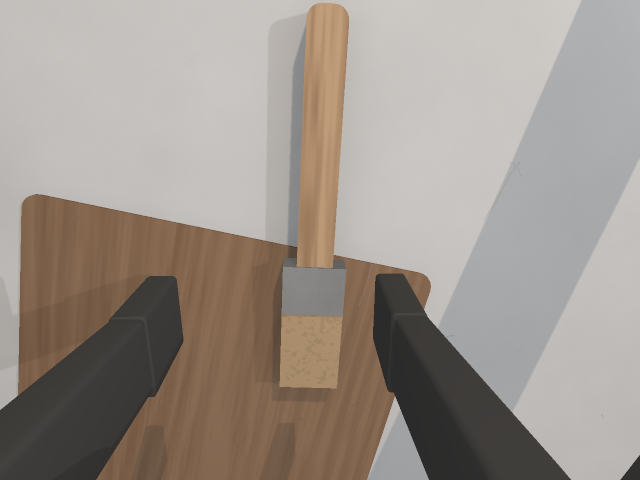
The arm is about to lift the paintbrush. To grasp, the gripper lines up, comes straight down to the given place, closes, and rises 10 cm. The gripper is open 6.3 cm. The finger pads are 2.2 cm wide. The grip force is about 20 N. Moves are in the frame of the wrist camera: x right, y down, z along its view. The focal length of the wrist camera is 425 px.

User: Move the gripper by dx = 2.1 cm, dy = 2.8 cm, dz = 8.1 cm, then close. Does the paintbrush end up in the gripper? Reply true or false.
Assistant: false

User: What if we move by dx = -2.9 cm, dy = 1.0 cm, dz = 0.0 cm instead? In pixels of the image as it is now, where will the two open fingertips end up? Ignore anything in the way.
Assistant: (90, 340) and (284, 337)

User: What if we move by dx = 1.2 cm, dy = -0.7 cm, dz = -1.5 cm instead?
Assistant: (206, 295) and (422, 292)

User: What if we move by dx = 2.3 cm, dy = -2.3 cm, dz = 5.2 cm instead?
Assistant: (269, 239) and (409, 238)

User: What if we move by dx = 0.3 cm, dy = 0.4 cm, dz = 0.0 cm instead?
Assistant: (190, 322) and (383, 319)

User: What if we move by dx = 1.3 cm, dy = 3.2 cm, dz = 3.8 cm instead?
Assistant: (241, 372) and (392, 369)

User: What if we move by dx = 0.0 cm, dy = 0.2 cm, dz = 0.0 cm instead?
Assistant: (180, 315) and (373, 312)

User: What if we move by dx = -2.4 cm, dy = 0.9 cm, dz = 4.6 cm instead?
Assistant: (159, 314) and (304, 312)

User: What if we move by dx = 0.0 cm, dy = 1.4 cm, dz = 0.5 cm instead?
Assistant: (185, 349) and (372, 346)
